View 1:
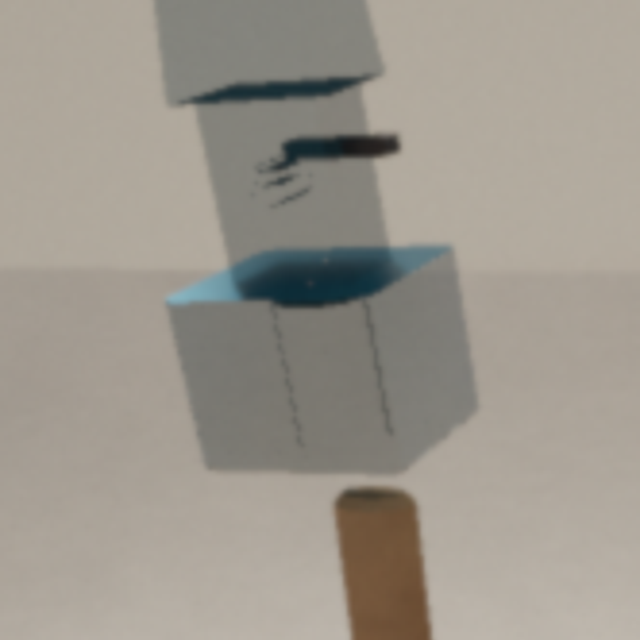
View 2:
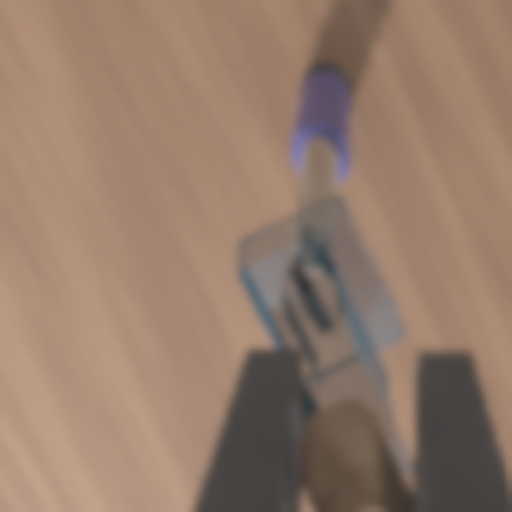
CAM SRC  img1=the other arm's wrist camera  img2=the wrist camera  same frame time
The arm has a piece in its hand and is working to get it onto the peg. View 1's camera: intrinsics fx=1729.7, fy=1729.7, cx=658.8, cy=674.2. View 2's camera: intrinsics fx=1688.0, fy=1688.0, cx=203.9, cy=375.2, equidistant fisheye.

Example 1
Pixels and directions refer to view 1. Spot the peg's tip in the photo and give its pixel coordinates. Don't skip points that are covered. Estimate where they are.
[373, 492]
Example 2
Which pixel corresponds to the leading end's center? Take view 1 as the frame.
[345, 439]
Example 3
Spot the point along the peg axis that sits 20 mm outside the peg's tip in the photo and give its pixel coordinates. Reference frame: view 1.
[341, 237]
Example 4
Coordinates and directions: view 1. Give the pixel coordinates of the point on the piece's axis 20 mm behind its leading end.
[295, 184]
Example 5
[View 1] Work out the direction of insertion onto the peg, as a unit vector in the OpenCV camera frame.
[0.06, 0.92, 0.39]
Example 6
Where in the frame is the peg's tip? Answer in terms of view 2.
[311, 251]
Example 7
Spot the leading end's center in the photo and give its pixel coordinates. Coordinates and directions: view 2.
[316, 274]
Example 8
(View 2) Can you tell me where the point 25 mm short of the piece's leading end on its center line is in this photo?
[328, 336]
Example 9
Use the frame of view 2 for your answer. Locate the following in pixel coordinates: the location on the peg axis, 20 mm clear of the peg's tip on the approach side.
[306, 299]
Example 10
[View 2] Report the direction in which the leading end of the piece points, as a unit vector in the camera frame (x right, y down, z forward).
[0.01, -0.35, 0.94]
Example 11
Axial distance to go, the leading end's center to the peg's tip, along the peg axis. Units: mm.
4 mm
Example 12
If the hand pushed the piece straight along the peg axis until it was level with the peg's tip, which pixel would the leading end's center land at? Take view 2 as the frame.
[317, 264]
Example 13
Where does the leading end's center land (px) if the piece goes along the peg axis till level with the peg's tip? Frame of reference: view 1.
[352, 490]
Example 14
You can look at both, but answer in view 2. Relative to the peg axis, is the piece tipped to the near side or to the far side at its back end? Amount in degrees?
1° to the near side
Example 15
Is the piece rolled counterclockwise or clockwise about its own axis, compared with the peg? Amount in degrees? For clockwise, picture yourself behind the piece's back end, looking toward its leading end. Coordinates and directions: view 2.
2° counterclockwise
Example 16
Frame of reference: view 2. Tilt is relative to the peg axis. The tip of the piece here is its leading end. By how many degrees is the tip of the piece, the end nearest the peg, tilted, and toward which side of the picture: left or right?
5° to the left
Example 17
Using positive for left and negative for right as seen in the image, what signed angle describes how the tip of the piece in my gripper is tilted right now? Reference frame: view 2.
5°
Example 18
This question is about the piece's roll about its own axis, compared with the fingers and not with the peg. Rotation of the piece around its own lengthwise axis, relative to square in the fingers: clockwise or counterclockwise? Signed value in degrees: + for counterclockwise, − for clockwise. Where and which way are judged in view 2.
+26
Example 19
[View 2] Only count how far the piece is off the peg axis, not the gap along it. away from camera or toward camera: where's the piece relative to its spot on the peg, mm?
away from camera, 2 mm
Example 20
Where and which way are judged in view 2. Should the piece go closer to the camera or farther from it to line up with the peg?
Closer
